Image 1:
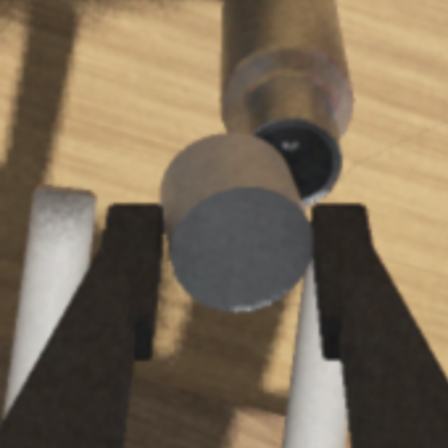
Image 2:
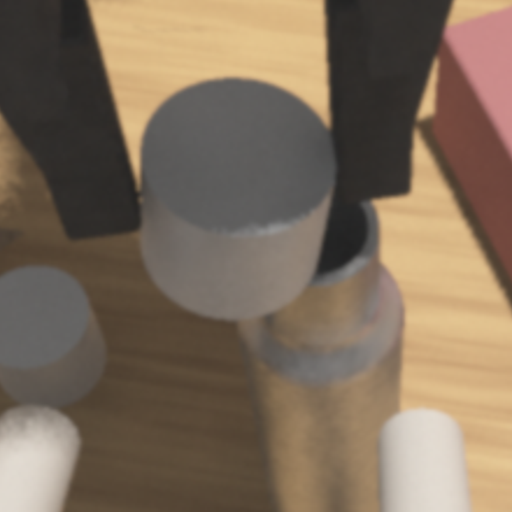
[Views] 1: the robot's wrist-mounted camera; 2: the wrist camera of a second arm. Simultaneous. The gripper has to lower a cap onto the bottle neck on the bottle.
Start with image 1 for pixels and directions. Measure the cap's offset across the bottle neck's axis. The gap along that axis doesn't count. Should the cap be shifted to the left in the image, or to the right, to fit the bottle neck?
It should be shifted to the right.
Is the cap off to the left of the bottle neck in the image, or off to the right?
It's off to the left.
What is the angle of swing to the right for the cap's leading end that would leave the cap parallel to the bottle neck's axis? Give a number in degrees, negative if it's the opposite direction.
+8
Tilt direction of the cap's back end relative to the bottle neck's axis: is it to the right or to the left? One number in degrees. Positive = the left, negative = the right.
-8
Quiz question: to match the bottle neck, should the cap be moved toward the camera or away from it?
Toward it
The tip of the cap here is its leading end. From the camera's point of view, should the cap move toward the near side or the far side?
Toward the near side.
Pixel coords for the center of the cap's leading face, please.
x=225, y=191
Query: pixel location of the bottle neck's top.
x=291, y=164
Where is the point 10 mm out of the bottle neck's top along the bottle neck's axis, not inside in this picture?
x=293, y=194
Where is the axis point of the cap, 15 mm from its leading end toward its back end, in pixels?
x=239, y=239
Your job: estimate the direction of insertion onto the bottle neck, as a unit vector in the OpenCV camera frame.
[0.00, -0.46, 0.89]
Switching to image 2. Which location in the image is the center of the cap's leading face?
x=230, y=244
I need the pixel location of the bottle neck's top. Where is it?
x=314, y=227
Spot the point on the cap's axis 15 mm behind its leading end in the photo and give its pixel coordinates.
x=237, y=171
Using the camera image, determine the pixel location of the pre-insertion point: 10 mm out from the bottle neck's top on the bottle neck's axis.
x=311, y=182
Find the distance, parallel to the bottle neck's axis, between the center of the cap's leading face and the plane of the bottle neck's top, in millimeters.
3.7 mm
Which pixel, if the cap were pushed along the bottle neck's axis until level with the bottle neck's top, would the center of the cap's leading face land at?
x=233, y=259
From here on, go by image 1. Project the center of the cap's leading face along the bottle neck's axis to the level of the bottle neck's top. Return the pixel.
x=225, y=180
